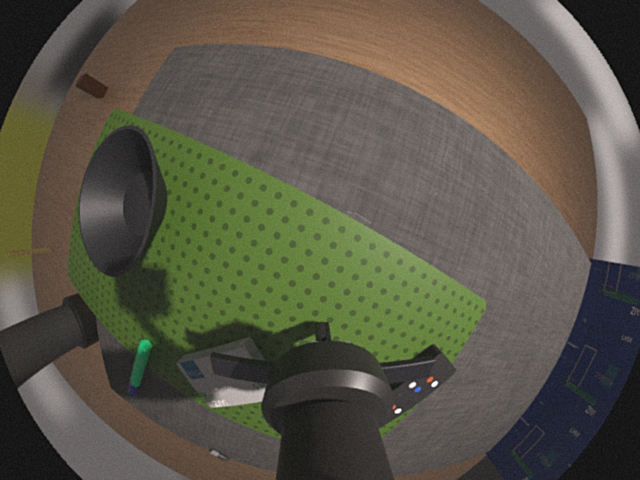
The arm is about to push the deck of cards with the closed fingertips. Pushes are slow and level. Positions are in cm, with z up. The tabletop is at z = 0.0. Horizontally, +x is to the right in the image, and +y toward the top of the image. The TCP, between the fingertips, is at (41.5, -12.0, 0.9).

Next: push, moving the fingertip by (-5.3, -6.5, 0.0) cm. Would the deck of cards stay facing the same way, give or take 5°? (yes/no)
no
